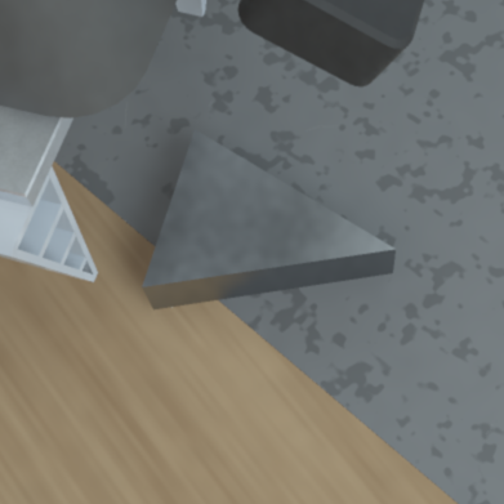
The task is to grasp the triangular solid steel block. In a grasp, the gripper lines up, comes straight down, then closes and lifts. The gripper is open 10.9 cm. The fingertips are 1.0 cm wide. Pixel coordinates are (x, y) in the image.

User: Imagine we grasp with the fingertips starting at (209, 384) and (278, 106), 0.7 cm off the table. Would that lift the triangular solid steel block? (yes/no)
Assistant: yes
